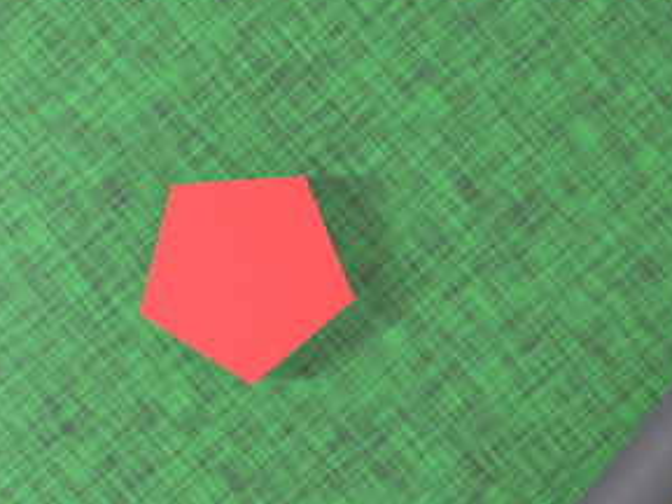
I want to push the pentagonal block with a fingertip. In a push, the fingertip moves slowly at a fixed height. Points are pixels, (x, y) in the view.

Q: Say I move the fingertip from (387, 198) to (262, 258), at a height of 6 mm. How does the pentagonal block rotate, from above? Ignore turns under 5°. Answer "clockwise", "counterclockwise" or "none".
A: none
